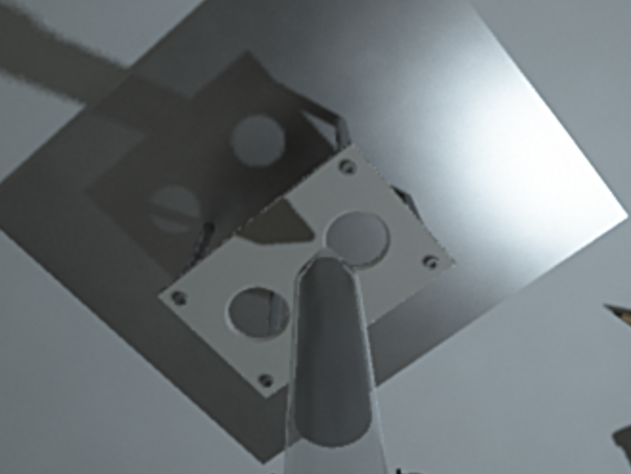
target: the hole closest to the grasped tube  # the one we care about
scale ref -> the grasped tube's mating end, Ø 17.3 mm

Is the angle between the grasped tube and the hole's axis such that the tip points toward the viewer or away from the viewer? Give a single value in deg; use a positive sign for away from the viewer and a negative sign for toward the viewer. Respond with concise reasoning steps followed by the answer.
Tip at (325, 253)
50 mm back along its center line: (331, 390)
If it were straight, that would be at (332, 387)
The difference has a component of 2.6 px away from the viewer
At about 4.14 px/mm, that's 2.6 / 4.14 = 0.6 mm
Its back end leans asin(0.6 / 50) = 1° that way, so its tip points toward the viewer
=> -1
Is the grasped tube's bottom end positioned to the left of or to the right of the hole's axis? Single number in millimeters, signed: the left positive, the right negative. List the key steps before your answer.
Tip at (325, 253), hole at (356, 240)
Gap along the axis ≈ 6.3 mm
Pushed straight in, it lands at (324, 242)
Its miss has a component of 31.5 px to the left
Scale that way ≈ 3.28 px/mm
Offset = 31.5 / 3.28 = 9.6 mm
=> +9.6
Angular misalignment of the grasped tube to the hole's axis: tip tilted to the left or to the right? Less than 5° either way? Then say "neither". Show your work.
Tip at (325, 253)
50 mm back along its center line: (331, 390)
If it were straight, that would be at (332, 387)
The difference has a component of 0.8 px to the left
At about 5.02 px/mm, that's 0.8 / 5.02 = 0.2 mm
Its back end leans asin(0.2 / 50) = 0° that way
=> neither
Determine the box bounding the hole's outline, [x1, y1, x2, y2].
[325, 212, 387, 267]
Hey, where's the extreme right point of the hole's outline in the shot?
(387, 237)
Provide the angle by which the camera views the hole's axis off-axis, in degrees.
30°
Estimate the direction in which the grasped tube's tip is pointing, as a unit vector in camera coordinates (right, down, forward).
[-0.01, -0.27, 0.96]
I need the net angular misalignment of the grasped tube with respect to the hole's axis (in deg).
1°
